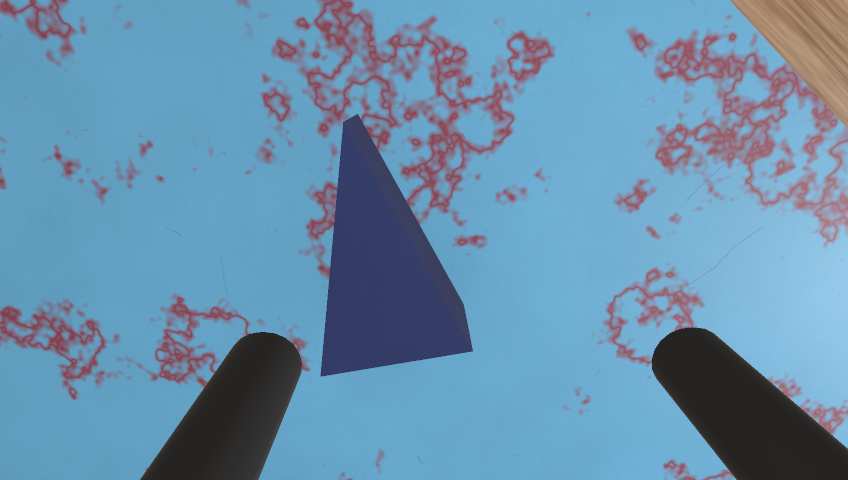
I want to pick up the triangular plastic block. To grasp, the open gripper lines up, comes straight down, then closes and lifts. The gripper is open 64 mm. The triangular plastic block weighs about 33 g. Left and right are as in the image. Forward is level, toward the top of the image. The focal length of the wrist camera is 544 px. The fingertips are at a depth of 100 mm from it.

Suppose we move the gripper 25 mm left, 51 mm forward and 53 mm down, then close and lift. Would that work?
No.
